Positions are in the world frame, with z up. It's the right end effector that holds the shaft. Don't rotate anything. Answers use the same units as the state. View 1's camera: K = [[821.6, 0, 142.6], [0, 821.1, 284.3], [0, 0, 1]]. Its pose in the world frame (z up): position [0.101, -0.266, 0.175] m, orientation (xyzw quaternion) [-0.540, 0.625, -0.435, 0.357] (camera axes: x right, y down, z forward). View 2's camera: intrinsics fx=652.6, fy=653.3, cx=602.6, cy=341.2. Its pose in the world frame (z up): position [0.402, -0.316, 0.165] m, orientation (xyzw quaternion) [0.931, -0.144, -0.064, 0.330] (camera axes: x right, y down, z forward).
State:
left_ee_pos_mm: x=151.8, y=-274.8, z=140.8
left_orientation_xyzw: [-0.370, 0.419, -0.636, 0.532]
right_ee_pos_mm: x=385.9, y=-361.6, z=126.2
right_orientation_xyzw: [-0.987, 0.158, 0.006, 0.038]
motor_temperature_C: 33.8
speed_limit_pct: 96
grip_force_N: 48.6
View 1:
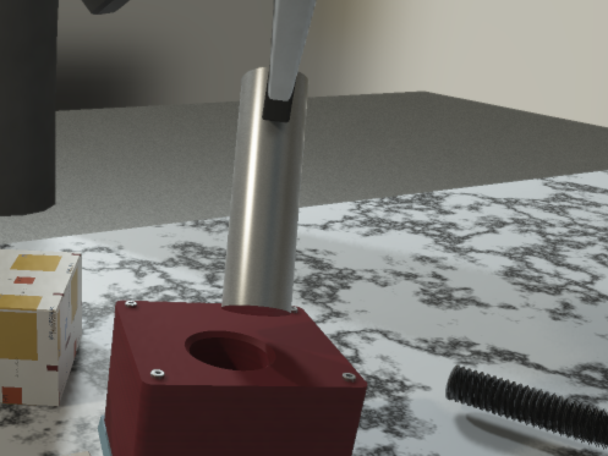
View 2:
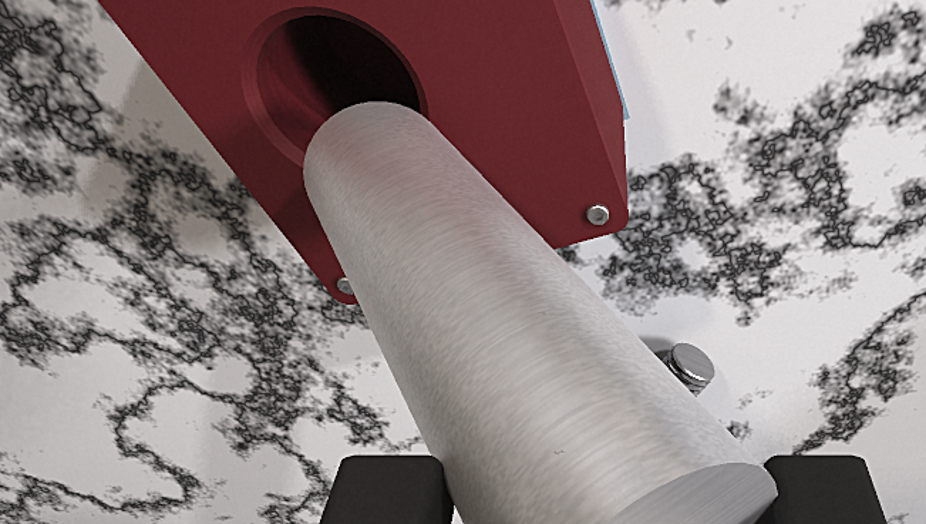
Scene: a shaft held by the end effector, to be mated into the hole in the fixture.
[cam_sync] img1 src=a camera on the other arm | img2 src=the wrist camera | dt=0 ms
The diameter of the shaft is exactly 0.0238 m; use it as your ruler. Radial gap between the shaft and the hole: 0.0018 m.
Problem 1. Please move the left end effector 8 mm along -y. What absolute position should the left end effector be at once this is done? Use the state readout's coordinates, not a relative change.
x=151.8, y=-282.8, z=140.8
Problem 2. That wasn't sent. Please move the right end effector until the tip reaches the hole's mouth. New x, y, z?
x=379.6, y=-351.4, z=115.1
